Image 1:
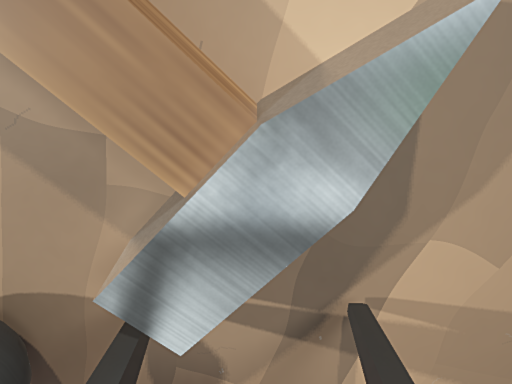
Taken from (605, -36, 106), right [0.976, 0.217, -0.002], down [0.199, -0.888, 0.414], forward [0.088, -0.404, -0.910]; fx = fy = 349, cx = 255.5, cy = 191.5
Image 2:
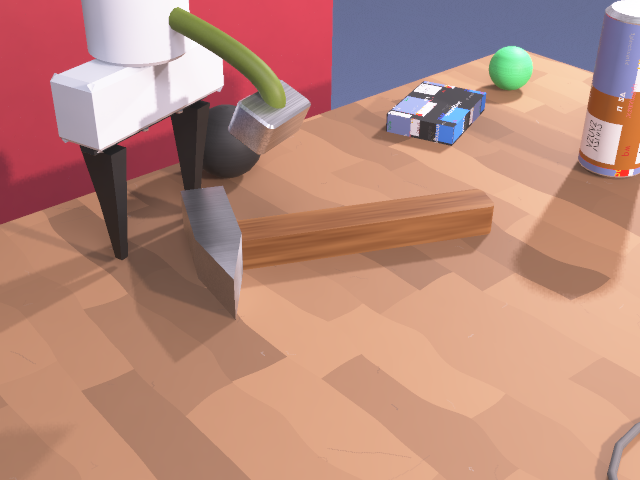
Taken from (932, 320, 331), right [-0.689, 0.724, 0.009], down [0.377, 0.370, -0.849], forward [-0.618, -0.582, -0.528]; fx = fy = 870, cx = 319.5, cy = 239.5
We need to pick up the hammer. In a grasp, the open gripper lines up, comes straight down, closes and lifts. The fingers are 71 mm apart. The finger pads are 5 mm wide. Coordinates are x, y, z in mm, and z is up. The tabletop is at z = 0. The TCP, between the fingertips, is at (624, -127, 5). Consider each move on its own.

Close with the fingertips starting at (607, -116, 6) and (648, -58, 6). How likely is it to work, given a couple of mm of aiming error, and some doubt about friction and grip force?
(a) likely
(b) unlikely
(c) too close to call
b

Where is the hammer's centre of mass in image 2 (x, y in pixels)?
(229, 239)

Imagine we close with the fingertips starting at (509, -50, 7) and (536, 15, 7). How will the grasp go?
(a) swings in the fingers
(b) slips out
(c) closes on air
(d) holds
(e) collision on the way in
a
